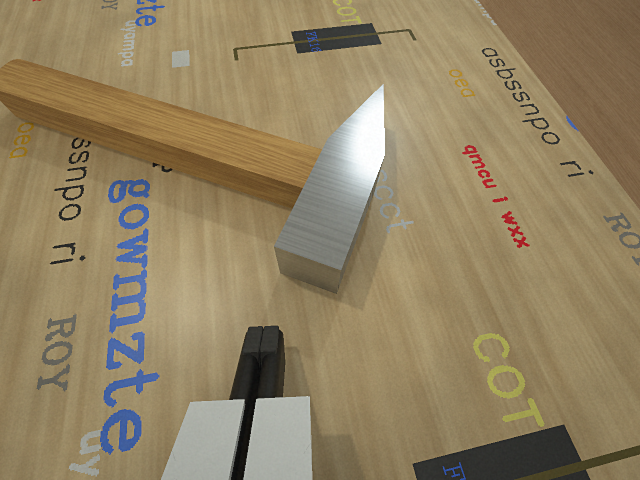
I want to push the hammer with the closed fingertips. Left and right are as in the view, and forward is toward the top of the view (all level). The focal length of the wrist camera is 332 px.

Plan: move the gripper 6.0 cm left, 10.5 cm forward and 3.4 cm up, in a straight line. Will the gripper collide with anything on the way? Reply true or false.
false
